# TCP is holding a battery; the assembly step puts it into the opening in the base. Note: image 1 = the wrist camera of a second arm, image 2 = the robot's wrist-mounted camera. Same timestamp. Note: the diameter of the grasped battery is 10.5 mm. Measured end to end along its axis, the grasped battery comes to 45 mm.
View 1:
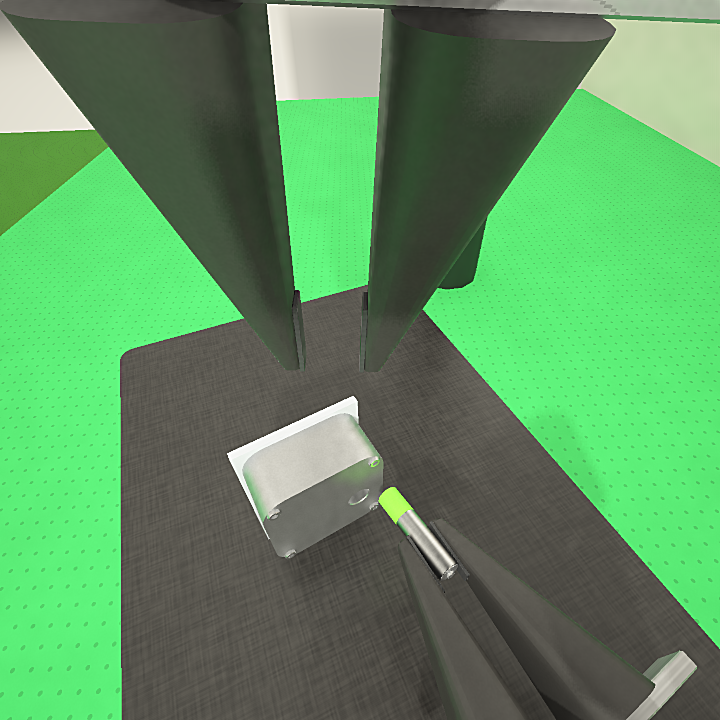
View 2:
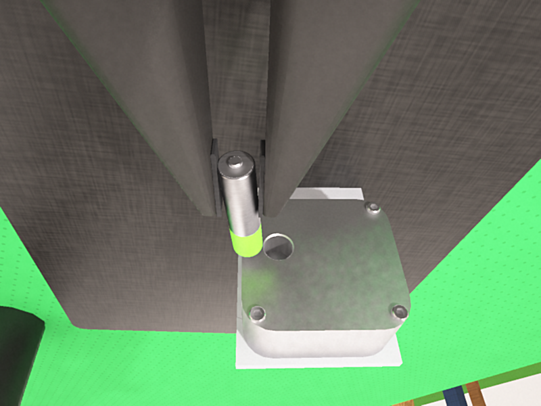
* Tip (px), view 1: (386, 494)
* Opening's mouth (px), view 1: (359, 497)
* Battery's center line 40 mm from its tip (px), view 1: (443, 564)
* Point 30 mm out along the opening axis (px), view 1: (392, 551)
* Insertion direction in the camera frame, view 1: [-0.50, -0.61, 0.62]
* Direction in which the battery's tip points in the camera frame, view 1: [-0.55, -0.53, 0.64]
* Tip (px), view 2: (247, 244)
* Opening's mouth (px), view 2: (278, 246)
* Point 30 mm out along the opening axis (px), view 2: (283, 196)
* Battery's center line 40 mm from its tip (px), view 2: (237, 173)
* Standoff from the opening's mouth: 7 mm
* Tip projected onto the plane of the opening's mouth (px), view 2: (248, 255)
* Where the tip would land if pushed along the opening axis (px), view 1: (379, 482)

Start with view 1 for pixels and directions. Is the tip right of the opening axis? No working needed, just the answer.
Yes

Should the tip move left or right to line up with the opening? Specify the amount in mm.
Left, 12 mm

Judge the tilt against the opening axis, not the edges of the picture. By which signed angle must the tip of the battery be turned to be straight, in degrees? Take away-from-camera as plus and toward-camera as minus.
-3°

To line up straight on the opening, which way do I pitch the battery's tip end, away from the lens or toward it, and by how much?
Toward the lens, 3°

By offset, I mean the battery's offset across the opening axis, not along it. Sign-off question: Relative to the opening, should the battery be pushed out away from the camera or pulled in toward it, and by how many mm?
Out away from the camera, 1 mm

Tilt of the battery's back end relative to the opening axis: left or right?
Right

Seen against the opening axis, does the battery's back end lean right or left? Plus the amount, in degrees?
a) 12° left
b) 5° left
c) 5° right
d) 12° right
c

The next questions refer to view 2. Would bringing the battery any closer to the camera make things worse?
Yes
